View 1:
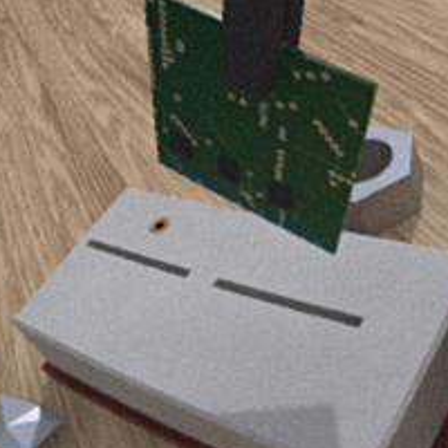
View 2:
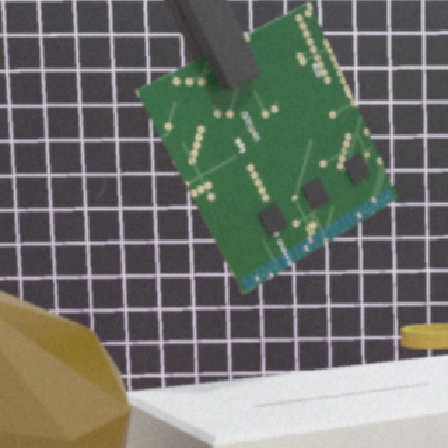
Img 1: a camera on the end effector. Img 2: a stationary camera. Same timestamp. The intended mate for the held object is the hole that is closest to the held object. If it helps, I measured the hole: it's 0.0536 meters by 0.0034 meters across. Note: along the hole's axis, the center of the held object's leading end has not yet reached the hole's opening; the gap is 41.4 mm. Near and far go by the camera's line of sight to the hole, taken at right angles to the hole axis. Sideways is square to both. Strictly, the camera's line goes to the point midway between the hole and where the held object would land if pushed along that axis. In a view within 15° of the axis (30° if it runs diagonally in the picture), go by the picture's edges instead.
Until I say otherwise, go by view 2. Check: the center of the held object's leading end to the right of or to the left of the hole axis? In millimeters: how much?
4.8 mm left

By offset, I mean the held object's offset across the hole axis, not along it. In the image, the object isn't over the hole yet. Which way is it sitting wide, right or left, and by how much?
Left, 4.8 mm

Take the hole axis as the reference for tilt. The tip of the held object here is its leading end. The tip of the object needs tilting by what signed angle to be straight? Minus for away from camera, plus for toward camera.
+14°

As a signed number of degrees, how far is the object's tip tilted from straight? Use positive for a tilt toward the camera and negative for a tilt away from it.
-14°

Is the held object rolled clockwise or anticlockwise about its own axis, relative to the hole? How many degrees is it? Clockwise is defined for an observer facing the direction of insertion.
0°

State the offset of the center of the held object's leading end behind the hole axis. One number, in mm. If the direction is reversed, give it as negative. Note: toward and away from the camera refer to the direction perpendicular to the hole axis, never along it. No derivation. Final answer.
-2.5

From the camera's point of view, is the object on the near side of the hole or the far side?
The near side.

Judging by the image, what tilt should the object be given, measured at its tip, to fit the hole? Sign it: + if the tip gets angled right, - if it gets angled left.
-23°
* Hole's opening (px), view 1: [282, 301]
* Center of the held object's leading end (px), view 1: [244, 205]
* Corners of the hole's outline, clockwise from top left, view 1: [217, 277], [364, 317], [358, 327], [211, 285]
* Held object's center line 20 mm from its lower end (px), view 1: [246, 155]
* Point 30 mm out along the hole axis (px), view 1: [244, 232]
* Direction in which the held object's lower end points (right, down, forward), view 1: [-0.08, 0.66, 0.75]
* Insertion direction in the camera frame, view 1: [0.33, 0.76, 0.56]
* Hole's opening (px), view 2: [345, 394]
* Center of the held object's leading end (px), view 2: [323, 244]
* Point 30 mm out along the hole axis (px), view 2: [342, 285]
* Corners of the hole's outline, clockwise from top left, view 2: [251, 405], [425, 382], [431, 384], [256, 407]
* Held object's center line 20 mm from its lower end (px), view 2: [290, 178]
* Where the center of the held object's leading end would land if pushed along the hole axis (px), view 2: [327, 396]
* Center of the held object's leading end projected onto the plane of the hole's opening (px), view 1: [297, 305]
